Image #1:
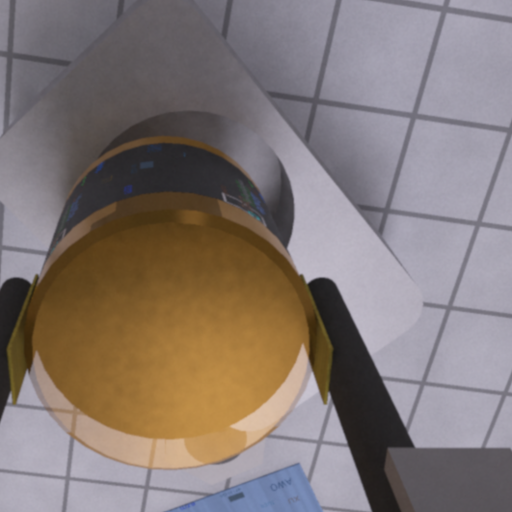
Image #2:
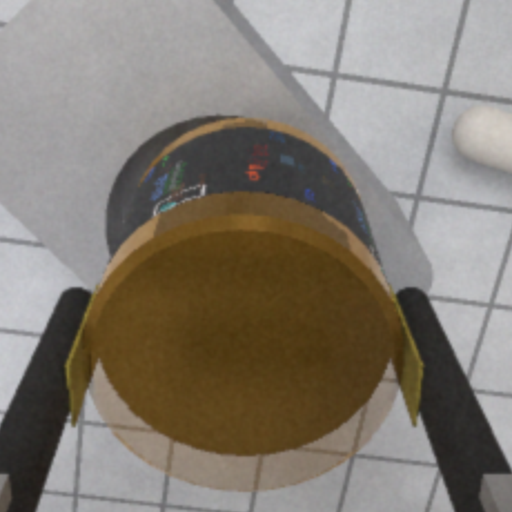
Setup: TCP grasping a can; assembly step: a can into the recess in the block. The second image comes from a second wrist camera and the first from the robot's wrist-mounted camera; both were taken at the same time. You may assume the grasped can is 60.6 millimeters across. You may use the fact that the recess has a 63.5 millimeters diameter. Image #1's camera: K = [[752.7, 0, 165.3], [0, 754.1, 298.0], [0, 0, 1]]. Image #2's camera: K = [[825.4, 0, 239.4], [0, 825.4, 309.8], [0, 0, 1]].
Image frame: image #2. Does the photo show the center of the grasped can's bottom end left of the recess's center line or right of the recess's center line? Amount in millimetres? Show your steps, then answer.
Leading end at (246, 231), recess at (222, 232)
Gap along the axis ≈ 8.5 mm
Pushed straight in, it lands at (246, 220)
Its miss has a component of 24.4 px right
Scale that way ≈ 3.69 px/mm
Offset = 24.4 / 3.69 = 6.6 mm
Answer: 6.6 mm right
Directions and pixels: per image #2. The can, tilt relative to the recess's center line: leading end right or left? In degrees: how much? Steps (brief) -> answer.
Leading end at (246, 231)
50 mm back along its center line: (244, 322)
If it were straight, that would be at (248, 316)
The difference has a component of 4.7 px left
At about 4.84 px/mm, that's 4.7 / 4.84 = 1.0 mm
Its back end leans asin(1.0 / 50) = 1° that way, so its leading end points right
Answer: 1° right
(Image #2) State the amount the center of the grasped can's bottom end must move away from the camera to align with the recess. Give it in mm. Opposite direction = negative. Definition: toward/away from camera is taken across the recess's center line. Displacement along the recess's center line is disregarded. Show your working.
Image #2: leading end at (246, 231), recess at (222, 232)
Image #1: leading end at (164, 239), recess at (187, 218)
Let g be the gap along the axis, d the offset away from image #2's camera, and s the offset to the right in image #2
s ≈ 6.6 mm
In image #2 it looks -0.6 mm out along the axis: 0.35 g + 0.94 d - 0.04 s = -0.6
In image #1 it looks 5.5 mm out along the axis: 0.34 g - 0.94 d - 0.1 s = 5.5
Solving: g = 8.4 mm, d = -3.5 mm
Answer: +3.5
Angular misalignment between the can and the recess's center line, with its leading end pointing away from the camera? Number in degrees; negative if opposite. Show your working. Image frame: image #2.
Leading end at (246, 231)
50 mm back along its center line: (244, 322)
If it were straight, that would be at (248, 316)
The difference has a component of 6.3 px farther from the camera
At about 4.33 px/mm, that's 6.3 / 4.33 = 1.5 mm
Its back end leans asin(1.5 / 50) = 2° that way, so its leading end points closer to the camera
Answer: -2
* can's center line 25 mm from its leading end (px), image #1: (166, 272)
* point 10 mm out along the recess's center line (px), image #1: (188, 230)
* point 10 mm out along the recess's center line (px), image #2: (221, 245)
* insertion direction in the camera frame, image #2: [0.00, -0.44, 0.90]
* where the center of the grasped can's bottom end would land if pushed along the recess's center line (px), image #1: (164, 229)
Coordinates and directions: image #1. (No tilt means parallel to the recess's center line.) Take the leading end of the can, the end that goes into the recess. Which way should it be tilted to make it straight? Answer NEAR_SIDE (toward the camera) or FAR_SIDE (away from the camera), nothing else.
NEAR_SIDE
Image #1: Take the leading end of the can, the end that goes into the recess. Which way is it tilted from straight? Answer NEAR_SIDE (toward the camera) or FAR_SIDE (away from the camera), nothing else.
FAR_SIDE
